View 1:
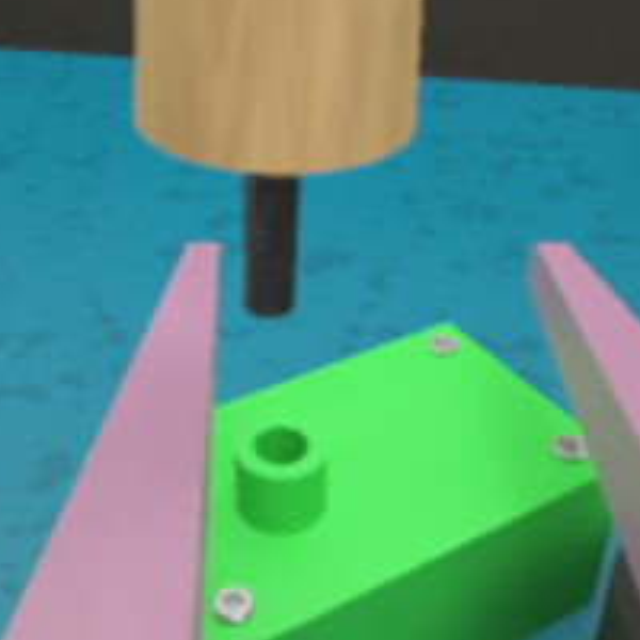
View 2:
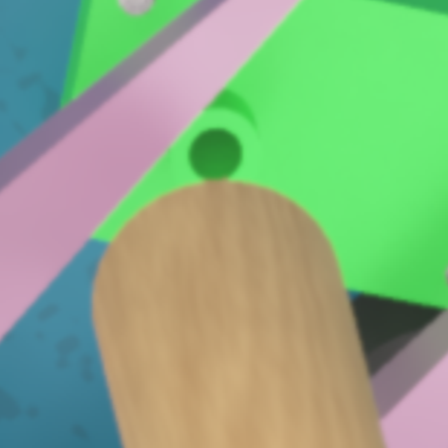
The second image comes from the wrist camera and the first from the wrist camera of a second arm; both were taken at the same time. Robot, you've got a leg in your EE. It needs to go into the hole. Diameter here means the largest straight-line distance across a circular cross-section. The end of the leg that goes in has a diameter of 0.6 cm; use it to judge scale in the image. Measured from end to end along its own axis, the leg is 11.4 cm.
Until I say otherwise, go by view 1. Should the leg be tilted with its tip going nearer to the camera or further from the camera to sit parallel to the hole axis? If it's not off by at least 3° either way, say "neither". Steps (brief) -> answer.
If it were straight, the leg would be seen about 56° from end-on
It's seen about 57° from end-on
Its back end leans 57 - 56 = 1° further from the camera, so its tip points nearer to the camera
Answer: neither
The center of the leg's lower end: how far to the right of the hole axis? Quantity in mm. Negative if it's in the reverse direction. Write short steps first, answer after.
Tip at (268, 305), hole at (281, 445)
Gap along the axis ≈ 23.4 mm
Pushed straight in, it lands at (269, 463)
Its miss has a component of 11.9 px to the left
Scale that way ≈ 8.05 px/mm
Offset = 11.9 / 8.05 = 1.5 mm
Answer: -1.5
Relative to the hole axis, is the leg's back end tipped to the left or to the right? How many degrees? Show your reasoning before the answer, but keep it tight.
Tip at (268, 305)
30 mm back along its center line: (276, 40)
If it were straight, that would be at (267, 43)
The difference has a component of 9.8 px to the right
At about 10.53 px/mm, that's 9.8 / 10.53 = 0.9 mm
Its back end leans asin(0.9 / 30) = 2° that way, so its tip points to the left
Answer: Right, 2°
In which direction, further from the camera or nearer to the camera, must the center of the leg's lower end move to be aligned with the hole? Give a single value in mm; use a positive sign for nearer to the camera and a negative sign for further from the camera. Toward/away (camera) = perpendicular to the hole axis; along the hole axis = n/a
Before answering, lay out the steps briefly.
View 1: tip at (268, 305), hole at (281, 445)
View 2: tip at (199, 229), hole at (215, 154)
Let g be the gap along the axis, d the offset away from view 1's camera, and s the offset to the right in view 1
s ≈ -1.5 mm
In view 1 it looks 15.1 mm out along the axis: 0.74 g + 0.67 d + 0.01 s = 15.1
In view 2 it looks 8.0 mm out along the axis: 0.32 g - 0.55 d + 0.77 s = 8.0
Solving: g = 23.2 mm, d = -3.1 mm
Answer: -3.1
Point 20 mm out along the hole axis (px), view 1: (281, 314)
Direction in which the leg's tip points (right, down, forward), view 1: [-0.02, 0.87, 0.50]
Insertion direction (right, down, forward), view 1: [0.01, 0.85, 0.52]
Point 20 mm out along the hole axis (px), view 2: (225, 207)
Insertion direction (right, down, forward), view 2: [0.00, -0.54, 0.84]
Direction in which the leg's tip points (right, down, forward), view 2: [-0.04, -0.54, 0.84]
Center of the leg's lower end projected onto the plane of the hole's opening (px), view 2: (189, 165)
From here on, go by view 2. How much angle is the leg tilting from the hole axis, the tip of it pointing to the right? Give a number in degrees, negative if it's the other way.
-2
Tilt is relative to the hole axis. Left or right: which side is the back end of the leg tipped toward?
Right
